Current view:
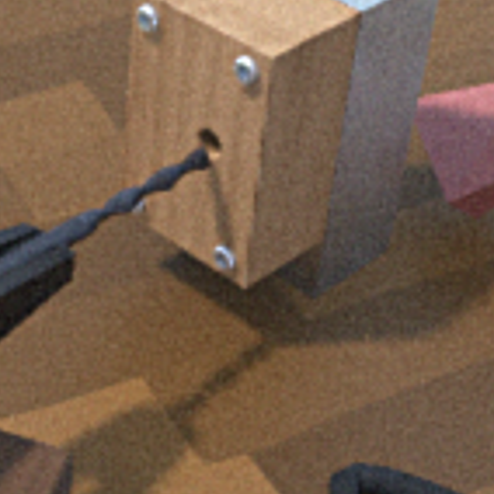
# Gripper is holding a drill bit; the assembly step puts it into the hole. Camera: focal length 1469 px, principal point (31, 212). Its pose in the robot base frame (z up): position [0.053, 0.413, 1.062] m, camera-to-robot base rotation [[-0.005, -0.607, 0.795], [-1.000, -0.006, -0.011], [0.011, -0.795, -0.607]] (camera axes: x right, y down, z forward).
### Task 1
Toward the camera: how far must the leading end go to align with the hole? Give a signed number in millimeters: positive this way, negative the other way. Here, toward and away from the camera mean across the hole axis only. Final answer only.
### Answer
1
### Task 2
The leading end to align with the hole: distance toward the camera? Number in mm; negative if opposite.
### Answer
1
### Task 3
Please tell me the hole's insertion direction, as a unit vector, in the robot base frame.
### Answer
[0.66, -0.75, 0.00]
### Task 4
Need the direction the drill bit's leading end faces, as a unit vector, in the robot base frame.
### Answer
[0.70, -0.71, -0.05]
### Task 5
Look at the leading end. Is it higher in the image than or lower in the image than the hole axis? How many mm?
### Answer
lower, 2 mm
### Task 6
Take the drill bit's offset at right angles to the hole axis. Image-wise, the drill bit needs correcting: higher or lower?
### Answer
Higher
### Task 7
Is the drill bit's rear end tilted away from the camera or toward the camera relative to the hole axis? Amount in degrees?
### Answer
toward, 4.0 degrees
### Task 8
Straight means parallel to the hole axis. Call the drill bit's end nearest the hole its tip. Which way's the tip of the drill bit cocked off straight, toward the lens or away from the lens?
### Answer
Away
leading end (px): (205, 157)
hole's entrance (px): (208, 143)
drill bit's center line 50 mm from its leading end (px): (33, 253)
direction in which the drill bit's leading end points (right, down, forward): [0.71, -0.38, 0.59]
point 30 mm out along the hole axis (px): (104, 200)
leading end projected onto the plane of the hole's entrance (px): (211, 154)
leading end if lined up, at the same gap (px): (203, 146)
